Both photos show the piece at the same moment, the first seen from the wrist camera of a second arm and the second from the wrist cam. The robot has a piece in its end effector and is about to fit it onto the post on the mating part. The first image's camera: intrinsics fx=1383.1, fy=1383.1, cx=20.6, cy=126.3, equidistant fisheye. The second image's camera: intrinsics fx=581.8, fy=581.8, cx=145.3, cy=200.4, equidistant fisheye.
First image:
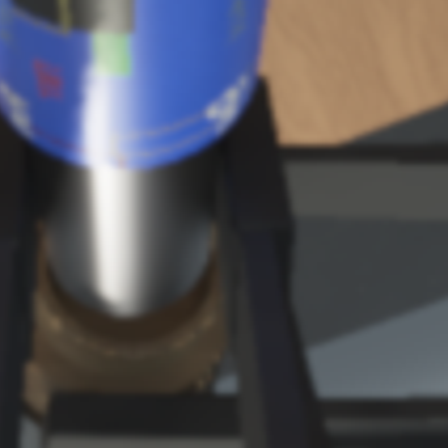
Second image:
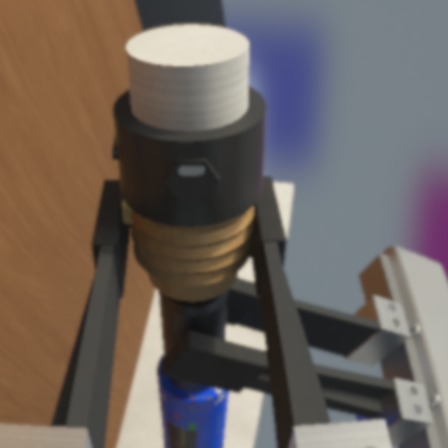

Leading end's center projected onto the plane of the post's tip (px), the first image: x=130, y=242
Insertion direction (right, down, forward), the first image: [-0.08, -0.47, -0.88]
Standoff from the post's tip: 7.3 mm

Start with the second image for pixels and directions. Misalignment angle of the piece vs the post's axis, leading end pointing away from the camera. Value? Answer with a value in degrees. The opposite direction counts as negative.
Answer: -7

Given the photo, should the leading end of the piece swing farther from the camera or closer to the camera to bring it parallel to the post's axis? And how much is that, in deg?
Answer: 7° farther
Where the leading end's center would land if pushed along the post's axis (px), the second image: x=193, y=285
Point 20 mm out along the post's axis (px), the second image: x=192, y=239
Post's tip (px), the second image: x=193, y=284
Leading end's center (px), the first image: x=130, y=262
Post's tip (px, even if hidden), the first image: x=127, y=242
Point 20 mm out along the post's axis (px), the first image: x=128, y=295
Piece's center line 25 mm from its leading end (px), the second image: x=191, y=201
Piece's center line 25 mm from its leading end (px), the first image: x=111, y=323
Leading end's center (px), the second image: x=193, y=269
